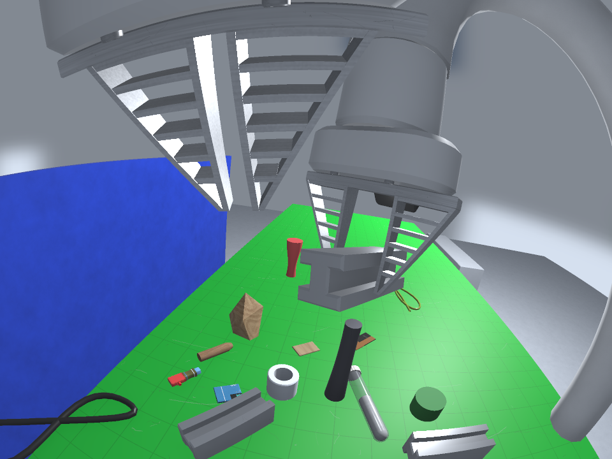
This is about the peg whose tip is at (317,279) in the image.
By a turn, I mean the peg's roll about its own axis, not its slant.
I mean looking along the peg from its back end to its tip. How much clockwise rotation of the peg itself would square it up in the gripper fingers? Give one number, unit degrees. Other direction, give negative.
-10

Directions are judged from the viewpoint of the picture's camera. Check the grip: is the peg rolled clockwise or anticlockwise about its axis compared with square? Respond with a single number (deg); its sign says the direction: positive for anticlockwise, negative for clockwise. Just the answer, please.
+10

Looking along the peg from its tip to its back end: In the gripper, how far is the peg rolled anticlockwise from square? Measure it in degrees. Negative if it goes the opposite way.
+10
